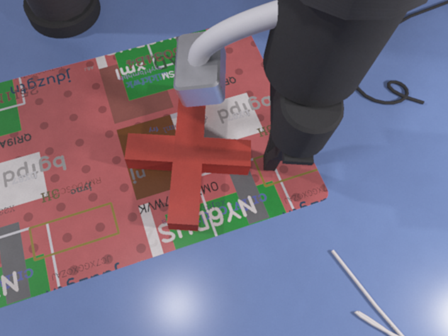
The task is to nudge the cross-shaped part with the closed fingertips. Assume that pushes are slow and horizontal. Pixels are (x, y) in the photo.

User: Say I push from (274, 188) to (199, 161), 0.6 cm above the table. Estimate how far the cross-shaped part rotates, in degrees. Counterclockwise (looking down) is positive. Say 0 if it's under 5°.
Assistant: 6
